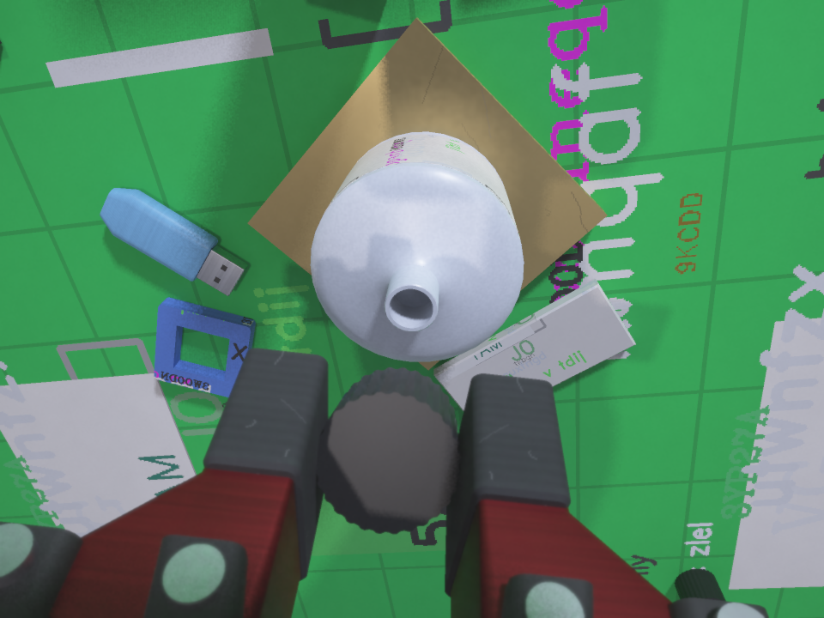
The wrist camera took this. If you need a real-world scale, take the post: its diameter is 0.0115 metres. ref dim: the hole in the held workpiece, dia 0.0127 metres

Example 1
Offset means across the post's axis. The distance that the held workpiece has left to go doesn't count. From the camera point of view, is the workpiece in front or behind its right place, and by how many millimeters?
In front, 5.5 mm
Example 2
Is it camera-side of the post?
Yes.
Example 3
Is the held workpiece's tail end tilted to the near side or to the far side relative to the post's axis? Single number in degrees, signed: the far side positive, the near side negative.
-22
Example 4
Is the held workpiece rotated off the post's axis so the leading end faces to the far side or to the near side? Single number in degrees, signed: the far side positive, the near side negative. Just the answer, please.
22
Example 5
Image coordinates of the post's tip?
(411, 308)
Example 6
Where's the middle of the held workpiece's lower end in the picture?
(396, 427)
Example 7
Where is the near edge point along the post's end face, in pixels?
(414, 284)
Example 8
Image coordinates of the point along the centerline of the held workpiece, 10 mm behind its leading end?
(389, 452)
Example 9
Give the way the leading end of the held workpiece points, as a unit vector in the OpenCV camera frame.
[0.05, -0.10, 0.99]
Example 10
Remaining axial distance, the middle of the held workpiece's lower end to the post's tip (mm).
45.6 mm
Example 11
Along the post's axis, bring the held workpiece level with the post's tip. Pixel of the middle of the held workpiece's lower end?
(414, 285)
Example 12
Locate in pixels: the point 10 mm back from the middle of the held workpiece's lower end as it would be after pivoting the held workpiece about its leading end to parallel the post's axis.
(389, 479)
